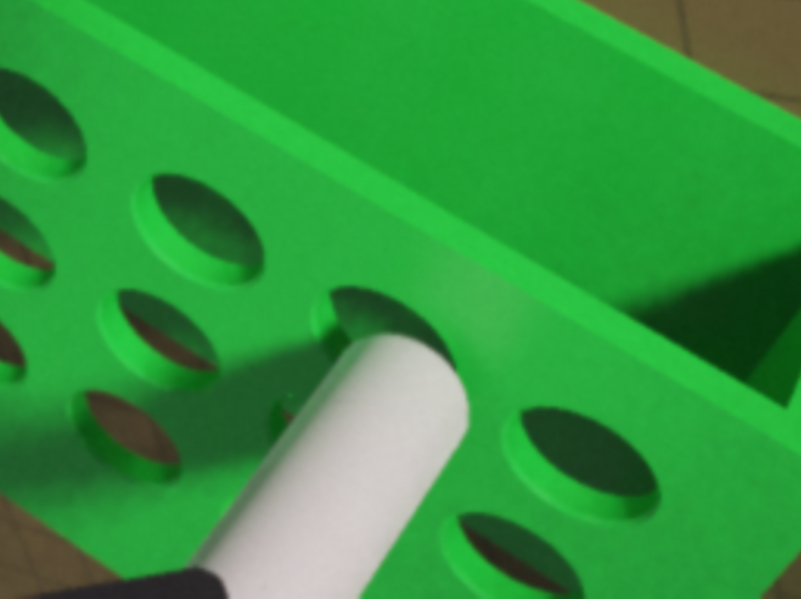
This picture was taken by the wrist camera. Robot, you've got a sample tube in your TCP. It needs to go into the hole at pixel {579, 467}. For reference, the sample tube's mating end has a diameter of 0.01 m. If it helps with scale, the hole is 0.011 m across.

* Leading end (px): (408, 385)
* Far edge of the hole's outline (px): (556, 504)
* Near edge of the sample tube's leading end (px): (427, 347)
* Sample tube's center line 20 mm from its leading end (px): (277, 573)
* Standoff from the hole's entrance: 1.7 mm
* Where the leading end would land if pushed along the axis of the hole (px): (418, 369)
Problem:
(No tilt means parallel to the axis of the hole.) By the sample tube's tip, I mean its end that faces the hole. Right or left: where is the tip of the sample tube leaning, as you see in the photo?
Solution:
right
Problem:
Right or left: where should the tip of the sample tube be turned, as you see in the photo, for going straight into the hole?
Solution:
left
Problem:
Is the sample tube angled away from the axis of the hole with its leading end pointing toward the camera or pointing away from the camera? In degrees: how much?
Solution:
Away, 6°
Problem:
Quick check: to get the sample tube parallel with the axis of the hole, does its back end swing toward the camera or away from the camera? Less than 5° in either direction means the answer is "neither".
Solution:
Away
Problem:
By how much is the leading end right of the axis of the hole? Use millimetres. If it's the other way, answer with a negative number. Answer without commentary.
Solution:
-12.8
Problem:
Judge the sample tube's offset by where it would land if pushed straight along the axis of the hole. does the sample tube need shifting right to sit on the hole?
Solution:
yes
